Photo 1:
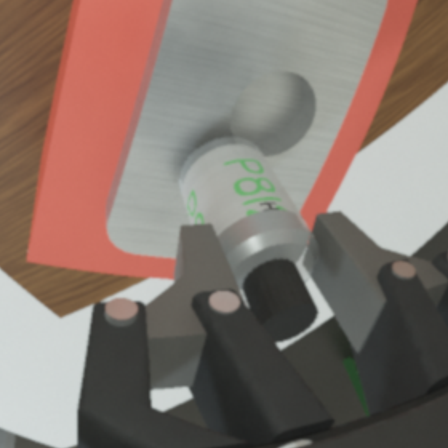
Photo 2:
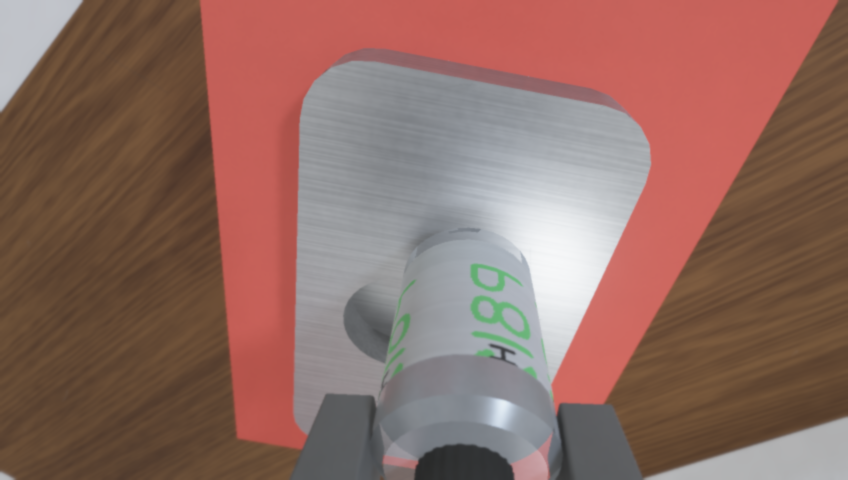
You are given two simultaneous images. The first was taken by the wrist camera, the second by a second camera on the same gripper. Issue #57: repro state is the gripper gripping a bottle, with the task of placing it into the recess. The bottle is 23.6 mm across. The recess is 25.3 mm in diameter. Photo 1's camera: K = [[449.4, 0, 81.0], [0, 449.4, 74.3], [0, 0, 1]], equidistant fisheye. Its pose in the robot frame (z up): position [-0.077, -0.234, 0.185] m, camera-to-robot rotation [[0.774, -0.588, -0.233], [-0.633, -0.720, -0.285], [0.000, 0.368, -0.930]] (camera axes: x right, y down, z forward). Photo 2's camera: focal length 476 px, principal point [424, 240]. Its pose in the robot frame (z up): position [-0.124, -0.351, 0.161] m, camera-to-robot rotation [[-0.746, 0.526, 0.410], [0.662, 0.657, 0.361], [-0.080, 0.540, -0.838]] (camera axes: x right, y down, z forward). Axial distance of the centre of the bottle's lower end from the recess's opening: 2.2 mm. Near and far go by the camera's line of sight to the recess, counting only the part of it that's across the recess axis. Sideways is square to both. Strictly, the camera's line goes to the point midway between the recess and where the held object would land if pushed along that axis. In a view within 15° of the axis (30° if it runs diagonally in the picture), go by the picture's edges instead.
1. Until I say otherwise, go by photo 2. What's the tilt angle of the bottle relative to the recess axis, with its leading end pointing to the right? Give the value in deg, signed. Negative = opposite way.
0
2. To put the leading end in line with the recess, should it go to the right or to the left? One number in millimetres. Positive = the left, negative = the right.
12
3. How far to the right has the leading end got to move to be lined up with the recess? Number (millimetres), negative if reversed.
-12
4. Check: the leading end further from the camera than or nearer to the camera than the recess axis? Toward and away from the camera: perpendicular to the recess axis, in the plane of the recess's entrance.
nearer
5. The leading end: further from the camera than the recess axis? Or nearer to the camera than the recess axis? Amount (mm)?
17 mm nearer
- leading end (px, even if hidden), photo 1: [220, 171]
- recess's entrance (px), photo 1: [274, 115]
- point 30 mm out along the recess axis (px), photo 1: [325, 179]
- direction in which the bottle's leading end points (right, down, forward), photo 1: [0.00, -0.37, 0.93]
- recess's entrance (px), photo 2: [401, 325]
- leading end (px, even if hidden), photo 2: [466, 275]
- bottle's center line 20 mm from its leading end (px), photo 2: [465, 353]
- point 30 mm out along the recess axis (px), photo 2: [379, 454]
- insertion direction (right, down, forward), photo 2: [0.08, -0.54, 0.84]
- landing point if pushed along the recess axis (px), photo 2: [466, 268]
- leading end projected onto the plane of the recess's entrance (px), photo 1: [218, 166]
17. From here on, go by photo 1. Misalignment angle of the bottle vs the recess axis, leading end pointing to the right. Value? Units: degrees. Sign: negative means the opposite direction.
0
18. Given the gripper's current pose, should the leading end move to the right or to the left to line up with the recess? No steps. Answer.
right
